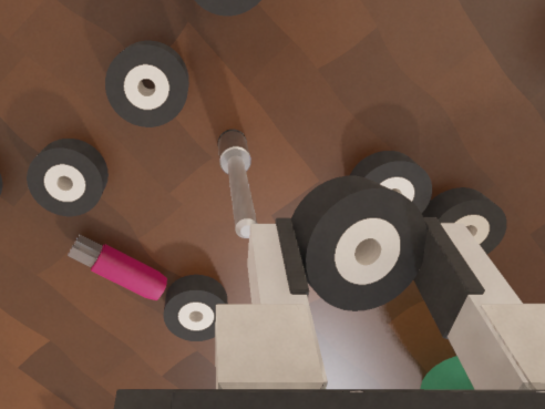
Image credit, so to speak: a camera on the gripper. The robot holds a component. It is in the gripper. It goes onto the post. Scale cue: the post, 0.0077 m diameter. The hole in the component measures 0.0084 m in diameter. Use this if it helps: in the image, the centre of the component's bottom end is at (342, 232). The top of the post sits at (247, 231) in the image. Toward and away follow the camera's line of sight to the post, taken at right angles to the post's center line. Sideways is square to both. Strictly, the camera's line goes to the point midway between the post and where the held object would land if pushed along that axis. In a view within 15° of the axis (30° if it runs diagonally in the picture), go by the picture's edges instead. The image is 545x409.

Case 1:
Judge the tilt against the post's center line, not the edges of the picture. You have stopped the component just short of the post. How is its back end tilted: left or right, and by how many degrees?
Right, 14°
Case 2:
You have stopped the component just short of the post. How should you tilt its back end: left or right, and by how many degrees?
Left, 14°
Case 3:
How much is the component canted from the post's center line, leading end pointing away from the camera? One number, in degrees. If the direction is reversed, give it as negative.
+5
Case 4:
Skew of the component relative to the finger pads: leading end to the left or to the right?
Left
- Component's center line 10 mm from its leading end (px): (358, 244)
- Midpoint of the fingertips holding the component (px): (349, 241)
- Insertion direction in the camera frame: [0.01, -0.40, 0.92]
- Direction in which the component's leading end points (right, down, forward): [-0.18, -0.24, 0.95]
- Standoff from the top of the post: 5.0 mm
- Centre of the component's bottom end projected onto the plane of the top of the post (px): (337, 224)
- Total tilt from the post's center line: 15 deg
